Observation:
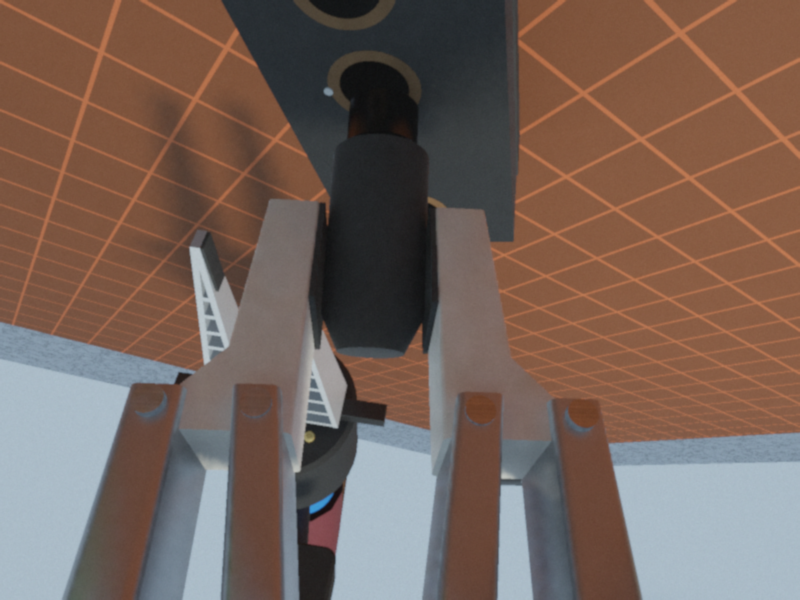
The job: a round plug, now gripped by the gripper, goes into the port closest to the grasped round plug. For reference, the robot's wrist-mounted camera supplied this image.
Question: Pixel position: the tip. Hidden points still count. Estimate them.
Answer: [384, 100]
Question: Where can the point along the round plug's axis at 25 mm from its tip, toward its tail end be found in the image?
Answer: [378, 208]
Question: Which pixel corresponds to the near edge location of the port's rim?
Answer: [378, 61]
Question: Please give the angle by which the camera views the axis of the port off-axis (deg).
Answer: 48
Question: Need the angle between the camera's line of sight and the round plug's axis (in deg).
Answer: 56
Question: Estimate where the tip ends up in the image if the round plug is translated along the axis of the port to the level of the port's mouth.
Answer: [385, 92]
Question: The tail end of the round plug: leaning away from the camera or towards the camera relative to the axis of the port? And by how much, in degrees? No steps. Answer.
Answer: 7° away
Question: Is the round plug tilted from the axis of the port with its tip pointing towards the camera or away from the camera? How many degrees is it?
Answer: 7° towards
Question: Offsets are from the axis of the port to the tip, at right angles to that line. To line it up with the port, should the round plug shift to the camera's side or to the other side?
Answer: the camera's side
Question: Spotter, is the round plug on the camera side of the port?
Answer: No
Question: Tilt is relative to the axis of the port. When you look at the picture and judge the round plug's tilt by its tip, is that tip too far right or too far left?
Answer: The tip is too far left.
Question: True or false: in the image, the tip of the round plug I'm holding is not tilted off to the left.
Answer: False
